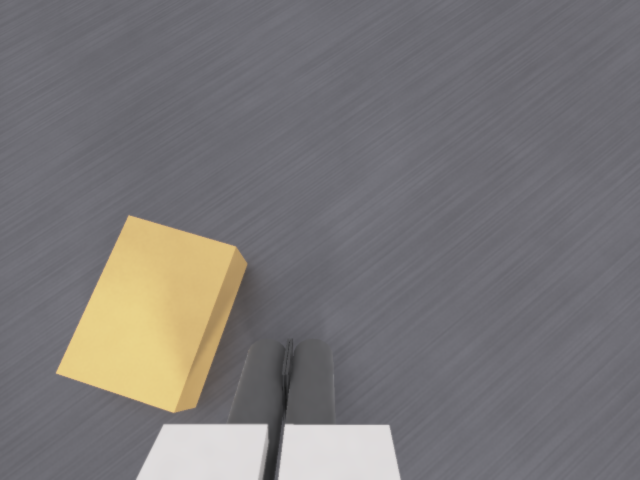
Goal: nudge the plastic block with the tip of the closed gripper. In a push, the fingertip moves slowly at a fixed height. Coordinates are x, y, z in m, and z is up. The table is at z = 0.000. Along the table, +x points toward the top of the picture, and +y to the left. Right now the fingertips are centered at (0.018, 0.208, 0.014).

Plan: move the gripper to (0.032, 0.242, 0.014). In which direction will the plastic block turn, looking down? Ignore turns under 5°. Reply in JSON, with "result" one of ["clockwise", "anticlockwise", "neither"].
{"result": "neither"}

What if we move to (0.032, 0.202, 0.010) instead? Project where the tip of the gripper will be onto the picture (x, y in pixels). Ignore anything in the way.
(313, 320)

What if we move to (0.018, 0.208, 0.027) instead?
(287, 364)

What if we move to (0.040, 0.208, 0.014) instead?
(292, 295)
